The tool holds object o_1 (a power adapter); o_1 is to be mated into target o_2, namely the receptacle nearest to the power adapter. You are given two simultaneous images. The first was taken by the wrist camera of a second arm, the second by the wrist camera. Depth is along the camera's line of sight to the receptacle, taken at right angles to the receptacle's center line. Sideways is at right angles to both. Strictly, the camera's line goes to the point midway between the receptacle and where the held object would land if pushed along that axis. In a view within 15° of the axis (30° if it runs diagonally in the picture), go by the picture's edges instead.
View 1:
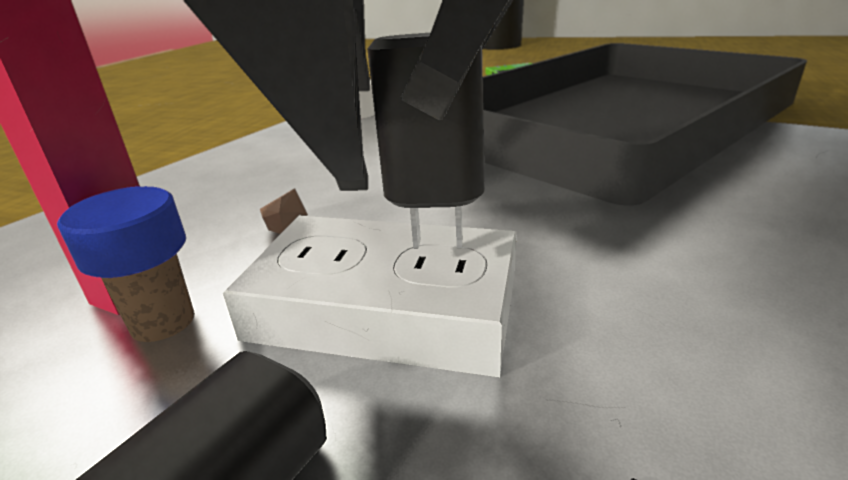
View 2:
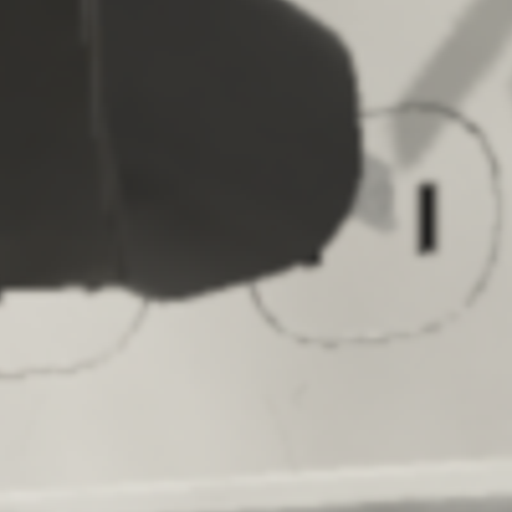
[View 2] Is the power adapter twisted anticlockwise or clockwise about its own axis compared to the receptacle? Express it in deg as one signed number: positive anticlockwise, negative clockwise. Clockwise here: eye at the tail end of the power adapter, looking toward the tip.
7.5
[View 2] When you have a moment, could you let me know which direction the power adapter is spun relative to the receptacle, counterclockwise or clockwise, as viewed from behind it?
Counterclockwise
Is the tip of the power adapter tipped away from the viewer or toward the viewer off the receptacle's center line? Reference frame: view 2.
toward
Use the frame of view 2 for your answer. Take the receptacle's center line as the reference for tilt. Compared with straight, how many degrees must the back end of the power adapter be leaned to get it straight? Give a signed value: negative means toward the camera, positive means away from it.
-4.1°
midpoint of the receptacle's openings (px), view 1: [440, 264]
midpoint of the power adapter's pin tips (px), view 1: [438, 244]
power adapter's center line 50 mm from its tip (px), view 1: [426, 67]
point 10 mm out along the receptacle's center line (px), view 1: [439, 235]
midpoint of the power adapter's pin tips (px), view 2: [331, 218]
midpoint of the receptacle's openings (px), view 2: [369, 225]
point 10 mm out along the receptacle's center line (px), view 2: [319, 201]
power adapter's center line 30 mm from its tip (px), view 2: [144, 113]
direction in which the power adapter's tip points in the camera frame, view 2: [0.50, 0.16, 0.85]
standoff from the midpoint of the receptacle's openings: 0.75 cm
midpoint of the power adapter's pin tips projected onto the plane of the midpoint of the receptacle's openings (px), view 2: [369, 235]
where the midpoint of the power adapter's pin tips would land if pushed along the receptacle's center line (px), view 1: [439, 266]
